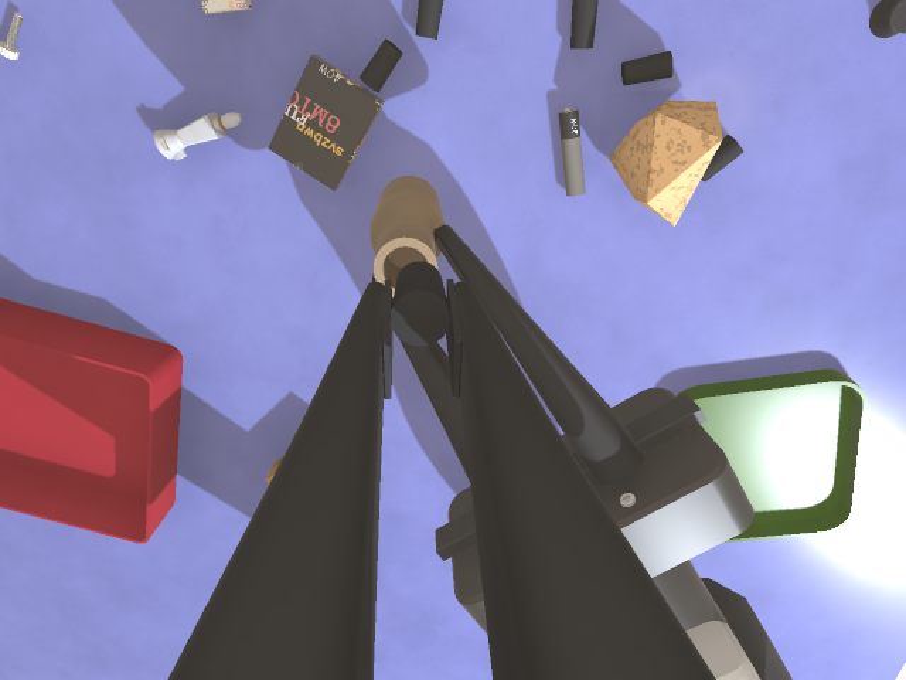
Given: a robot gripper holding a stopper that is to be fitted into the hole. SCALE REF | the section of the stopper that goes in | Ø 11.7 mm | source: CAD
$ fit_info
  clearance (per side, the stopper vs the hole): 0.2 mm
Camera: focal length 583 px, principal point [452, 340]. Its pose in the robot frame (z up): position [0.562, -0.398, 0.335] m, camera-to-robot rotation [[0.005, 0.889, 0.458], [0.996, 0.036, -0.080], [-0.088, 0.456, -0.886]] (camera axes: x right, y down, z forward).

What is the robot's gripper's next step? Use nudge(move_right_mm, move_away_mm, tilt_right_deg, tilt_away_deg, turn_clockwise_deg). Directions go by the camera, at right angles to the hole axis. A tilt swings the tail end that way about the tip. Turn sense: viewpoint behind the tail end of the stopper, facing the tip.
nudge(-3.5, 0.6, 0, -2, 0)

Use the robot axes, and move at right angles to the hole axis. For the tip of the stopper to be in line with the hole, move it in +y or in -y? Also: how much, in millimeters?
-y, 3.5 mm

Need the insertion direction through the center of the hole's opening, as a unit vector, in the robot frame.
[0.09, -0.15, -0.99]

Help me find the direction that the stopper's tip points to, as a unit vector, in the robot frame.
[0.05, -0.15, -0.99]

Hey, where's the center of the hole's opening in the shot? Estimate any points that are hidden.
[405, 269]

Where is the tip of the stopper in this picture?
[419, 283]

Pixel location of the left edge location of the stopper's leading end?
[396, 282]

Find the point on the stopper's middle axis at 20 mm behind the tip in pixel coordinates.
[420, 313]

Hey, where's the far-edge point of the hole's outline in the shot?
[405, 291]

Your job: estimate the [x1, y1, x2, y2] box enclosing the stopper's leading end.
[396, 261, 442, 304]

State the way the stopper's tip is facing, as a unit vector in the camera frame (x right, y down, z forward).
[-0.06, -0.41, 0.91]

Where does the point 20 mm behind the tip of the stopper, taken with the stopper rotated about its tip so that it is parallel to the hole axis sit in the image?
[420, 311]

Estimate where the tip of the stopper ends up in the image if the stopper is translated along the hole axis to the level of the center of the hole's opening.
[419, 267]
